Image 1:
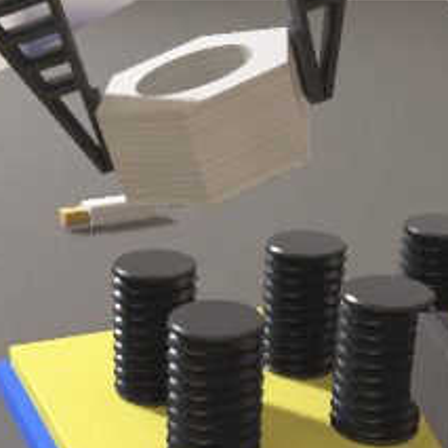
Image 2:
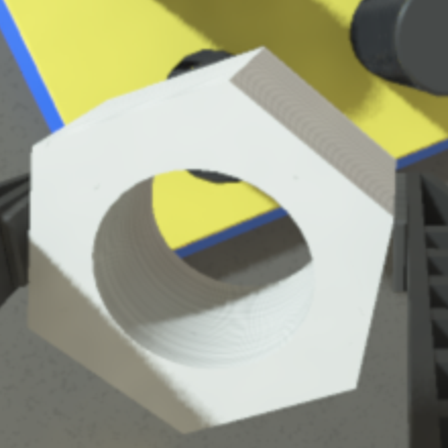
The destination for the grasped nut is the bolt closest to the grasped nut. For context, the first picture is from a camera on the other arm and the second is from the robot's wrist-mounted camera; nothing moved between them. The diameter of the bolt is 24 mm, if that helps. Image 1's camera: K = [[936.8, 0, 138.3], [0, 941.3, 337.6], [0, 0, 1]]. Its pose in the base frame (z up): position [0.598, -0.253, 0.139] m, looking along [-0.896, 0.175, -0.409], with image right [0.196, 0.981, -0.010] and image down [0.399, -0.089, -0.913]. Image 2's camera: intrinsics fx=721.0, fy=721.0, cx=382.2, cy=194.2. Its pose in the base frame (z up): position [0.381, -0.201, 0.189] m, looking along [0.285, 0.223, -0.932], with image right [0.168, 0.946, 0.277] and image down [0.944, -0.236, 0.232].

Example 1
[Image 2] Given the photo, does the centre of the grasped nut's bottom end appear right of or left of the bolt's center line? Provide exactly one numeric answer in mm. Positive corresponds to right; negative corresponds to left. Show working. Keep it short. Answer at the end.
Leading end at x=242, y=206, bolt at x=225, y=123
Gap along the axis ≈ 38.3 mm
Pushed straight on, it lands at x=222, y=155
Its miss has a component of 5.0 px left
Scale that way ≈ 5.49 px/mm
Offset = 5.0 / 5.49 = 0.9 mm
So: -0.9
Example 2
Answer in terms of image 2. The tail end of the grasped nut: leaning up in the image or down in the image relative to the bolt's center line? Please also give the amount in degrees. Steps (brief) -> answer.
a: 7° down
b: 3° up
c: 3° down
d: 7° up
Leading end at x=242, y=206
20 mm back along its center line: x=204, y=273
If it were straight, that would be at x=259, y=250
The difference has a component of 20.9 px down in the image
At about 8.53 px/mm, that's 20.9 / 8.53 = 2.5 mm
Its tail end leans asin(2.5 / 20) = 7° that way, so its leading end points up in the image
So: a
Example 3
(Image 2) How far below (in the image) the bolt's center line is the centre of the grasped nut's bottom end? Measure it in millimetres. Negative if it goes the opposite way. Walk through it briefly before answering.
Leading end at x=242, y=206, bolt at x=225, y=123
Gap along the axis ≈ 38.3 mm
Pushed straight on, it lands at x=222, y=155
Its miss has a component of 32.2 px down in the image
Scale that way ≈ 5.33 px/mm
Offset = 32.2 / 5.33 = 6.0 mm
So: +6.0
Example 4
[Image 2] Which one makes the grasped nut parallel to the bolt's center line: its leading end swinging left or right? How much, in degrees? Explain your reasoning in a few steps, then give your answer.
Leading end at x=242, y=206
20 mm back along its center line: x=204, y=273
If it were straight, that would be at x=259, y=250
The difference has a component of 55.2 px left
At about 9.17 px/mm, that's 55.2 / 9.17 = 6.0 mm
Its tail end leans asin(6.0 / 20) = 17° that way, so its leading end points right
So: 17° left
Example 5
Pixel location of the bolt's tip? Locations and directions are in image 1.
x=216, y=316
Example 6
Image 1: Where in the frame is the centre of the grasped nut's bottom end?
x=219, y=161
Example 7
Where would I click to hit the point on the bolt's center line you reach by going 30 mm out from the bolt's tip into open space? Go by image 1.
x=220, y=191
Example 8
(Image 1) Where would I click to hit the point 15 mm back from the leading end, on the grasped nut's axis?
x=200, y=94
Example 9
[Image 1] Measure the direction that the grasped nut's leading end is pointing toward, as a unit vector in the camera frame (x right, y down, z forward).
[0.31, 0.81, 0.50]
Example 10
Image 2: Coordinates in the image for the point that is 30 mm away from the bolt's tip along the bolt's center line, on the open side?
x=241, y=151
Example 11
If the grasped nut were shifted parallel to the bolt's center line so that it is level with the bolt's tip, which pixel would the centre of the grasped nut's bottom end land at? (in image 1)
x=215, y=327
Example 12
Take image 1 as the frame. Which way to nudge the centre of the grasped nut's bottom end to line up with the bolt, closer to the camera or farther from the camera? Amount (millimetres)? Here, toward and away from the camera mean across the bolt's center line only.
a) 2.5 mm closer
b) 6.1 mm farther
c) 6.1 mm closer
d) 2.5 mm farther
b
